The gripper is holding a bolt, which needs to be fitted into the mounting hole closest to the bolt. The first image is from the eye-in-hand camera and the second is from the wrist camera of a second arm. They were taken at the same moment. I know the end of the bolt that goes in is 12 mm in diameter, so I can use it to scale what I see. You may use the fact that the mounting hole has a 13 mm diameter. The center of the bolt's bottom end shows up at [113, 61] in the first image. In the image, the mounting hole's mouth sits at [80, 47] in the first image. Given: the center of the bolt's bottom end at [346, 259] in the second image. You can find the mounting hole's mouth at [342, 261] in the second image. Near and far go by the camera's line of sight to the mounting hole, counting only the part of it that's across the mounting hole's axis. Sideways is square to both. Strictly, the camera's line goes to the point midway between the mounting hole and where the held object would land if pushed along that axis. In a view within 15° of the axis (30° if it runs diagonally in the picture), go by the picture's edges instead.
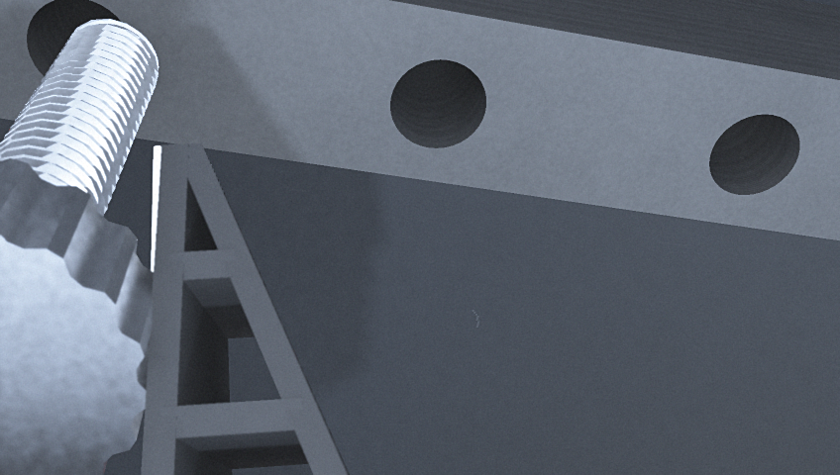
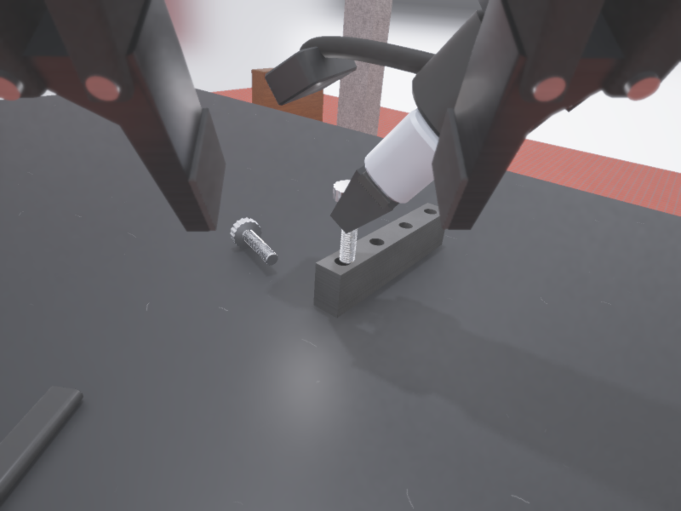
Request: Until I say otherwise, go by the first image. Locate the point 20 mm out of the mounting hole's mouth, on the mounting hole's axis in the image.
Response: [38, 117]
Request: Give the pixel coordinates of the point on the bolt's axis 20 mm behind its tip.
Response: [76, 132]
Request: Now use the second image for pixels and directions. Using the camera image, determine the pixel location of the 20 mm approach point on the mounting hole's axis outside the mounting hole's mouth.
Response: [344, 238]
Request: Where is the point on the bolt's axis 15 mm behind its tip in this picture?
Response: [348, 242]
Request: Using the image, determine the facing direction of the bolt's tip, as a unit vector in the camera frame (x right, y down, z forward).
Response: [-0.07, 0.86, 0.50]
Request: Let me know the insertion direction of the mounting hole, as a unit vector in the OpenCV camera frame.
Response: [-0.07, 0.86, 0.50]
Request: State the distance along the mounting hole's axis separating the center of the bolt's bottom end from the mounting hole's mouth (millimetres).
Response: 0
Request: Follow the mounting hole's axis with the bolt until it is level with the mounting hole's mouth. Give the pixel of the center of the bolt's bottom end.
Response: [346, 260]
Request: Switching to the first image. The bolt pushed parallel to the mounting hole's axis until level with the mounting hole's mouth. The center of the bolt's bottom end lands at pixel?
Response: [113, 61]
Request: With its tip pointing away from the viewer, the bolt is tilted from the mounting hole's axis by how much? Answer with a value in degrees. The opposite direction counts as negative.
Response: 0
